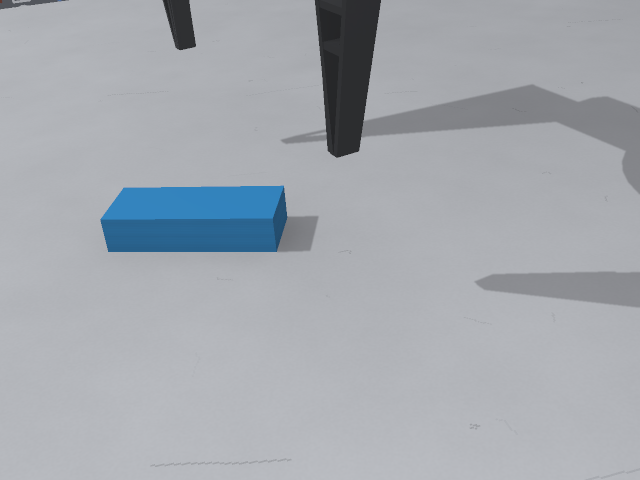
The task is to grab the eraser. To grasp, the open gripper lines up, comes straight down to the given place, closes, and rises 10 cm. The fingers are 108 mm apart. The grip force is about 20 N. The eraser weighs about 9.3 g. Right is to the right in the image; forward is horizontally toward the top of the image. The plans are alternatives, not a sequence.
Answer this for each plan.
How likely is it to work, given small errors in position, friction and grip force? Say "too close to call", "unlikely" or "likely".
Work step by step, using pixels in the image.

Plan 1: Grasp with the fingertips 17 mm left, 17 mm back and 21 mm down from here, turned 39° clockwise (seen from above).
Open fingertips: (121, 286) and (244, 114)
Their height above the table: 17 mm
Way in: clear.
Between the pads: nothing. They close 6 mm short of it.
Answer: unlikely

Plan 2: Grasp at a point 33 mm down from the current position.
Open fingertips: (202, 135) and (346, 263)
Their height above the table: 6 mm
Way in: clear.
The fingers overlap it by 6 mm from their tips.
They meet a corner or a slope.
That's too steep for friction to hold.
Answer: unlikely

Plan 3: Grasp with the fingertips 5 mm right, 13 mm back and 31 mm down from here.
Open fingertips: (210, 144) and (367, 283)
Their height above the table: 7 mm
Way in: clear.
The fingers overlap it by 4 mm from their tips.
They meet a corner or a slope.
That's too steep for friction to hold.
Answer: unlikely

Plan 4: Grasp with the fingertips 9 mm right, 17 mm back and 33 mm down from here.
Open fingertips: (220, 154) and (384, 300)
Their height above the table: 5 mm
Way in: clear.
The fingers overlap it by 6 mm from their tips.
They meet a corner or a slope.
That's too steep for friction to hold.
Answer: unlikely

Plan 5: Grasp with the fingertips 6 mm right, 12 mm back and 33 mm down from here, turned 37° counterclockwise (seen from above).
Open fingertips: (135, 181) and (449, 232)
Their height above the table: 6 mm
Way in: clear.
The fingers overlap it by 6 mm from their tips.
They only catch its edge, so the first finger pushes it aside.
Answer: unlikely

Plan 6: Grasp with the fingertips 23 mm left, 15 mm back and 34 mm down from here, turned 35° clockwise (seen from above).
Open fingertips: (122, 328) and (223, 147)
Their height above the table: 4 mm
Way in: clear.
The fingers overlap it by 7 mm from their tips.
Width at the pads: 20 mm
Once gripped, the pads press on it head-on.
Weight: about 9.3 g
Center of mass: (197, 218), 5 mm horizontally from the middle of where it's gripped
The pads can hold that.
Answer: likely

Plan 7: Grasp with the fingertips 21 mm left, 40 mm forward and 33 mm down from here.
Open fingertips: (165, 101) and (274, 197)
Their height above the table: 6 mm
Way in: a finger hits the eraser at (265, 187).
Answer: unlikely
